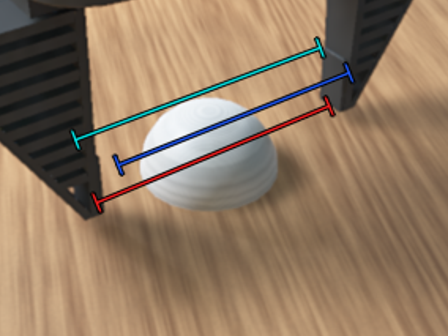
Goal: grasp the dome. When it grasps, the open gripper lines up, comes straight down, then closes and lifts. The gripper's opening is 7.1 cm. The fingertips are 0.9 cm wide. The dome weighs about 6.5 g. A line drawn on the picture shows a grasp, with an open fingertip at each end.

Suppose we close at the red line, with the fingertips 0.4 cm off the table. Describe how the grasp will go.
It's held firmly, and lifts cleanly.
